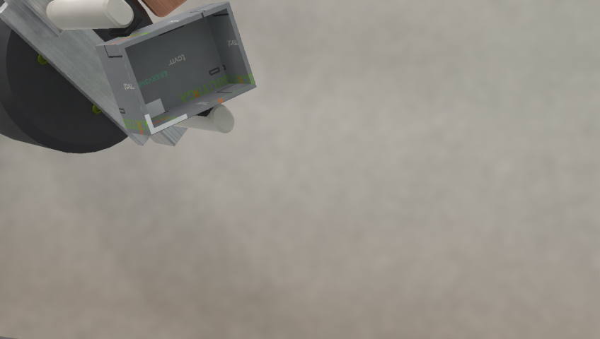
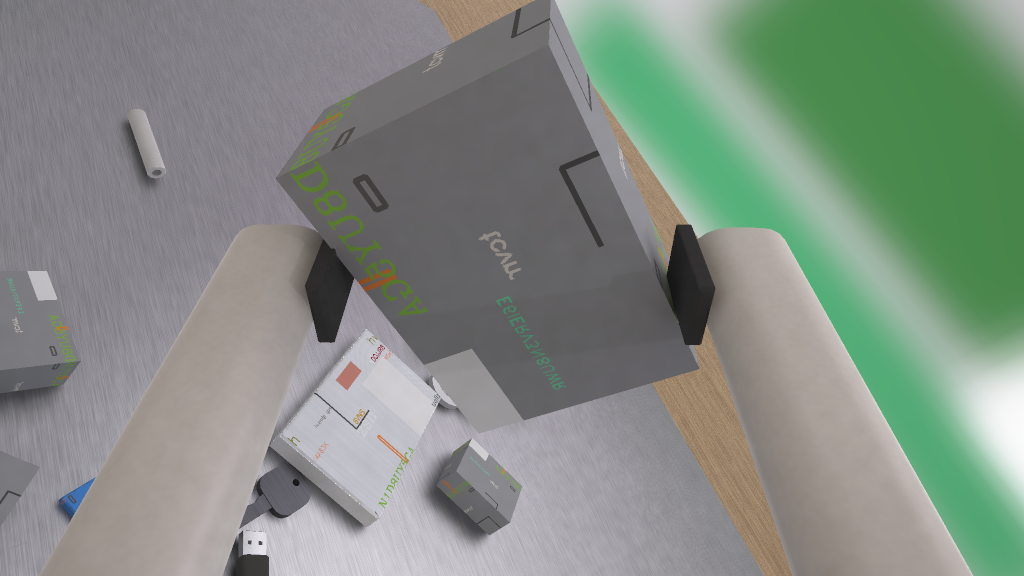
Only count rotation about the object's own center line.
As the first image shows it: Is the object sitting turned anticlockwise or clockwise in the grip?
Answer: clockwise
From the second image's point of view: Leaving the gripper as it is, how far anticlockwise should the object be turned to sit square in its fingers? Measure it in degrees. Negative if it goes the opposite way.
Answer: -27
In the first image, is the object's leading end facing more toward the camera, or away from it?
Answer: toward
